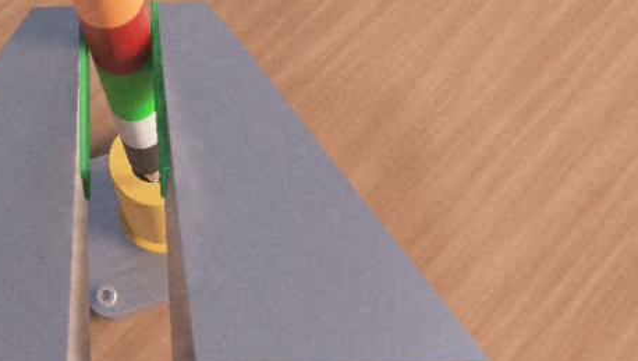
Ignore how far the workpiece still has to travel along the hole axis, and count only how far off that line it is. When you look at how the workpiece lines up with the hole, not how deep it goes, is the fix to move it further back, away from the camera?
Yes

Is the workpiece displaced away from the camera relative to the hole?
No

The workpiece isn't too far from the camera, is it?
No, it isn't.
